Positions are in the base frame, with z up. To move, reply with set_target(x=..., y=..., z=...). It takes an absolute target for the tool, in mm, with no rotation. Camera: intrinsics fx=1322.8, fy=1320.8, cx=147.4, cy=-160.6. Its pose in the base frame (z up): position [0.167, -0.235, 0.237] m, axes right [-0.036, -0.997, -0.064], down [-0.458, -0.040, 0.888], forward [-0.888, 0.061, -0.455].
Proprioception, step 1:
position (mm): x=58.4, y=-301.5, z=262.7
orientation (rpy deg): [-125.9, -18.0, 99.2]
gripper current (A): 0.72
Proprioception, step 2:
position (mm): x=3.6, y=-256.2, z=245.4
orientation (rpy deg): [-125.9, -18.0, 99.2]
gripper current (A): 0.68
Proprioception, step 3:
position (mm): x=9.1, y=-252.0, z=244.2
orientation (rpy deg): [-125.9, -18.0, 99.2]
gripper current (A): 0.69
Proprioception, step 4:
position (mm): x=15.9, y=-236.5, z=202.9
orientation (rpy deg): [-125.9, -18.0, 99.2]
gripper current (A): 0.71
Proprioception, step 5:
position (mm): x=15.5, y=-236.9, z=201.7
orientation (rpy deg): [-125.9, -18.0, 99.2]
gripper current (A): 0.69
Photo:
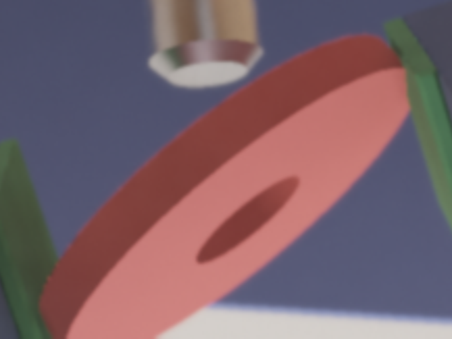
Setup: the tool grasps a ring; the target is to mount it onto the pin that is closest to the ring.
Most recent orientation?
[-125.9, -18.0, 99.2]
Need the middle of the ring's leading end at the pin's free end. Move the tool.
set_target(x=15.6, y=-235.0, z=189.4)
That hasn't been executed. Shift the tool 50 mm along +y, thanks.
set_target(x=15.5, y=-186.9, z=201.7)
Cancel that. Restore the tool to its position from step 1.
set_target(x=58.4, y=-301.5, z=262.7)
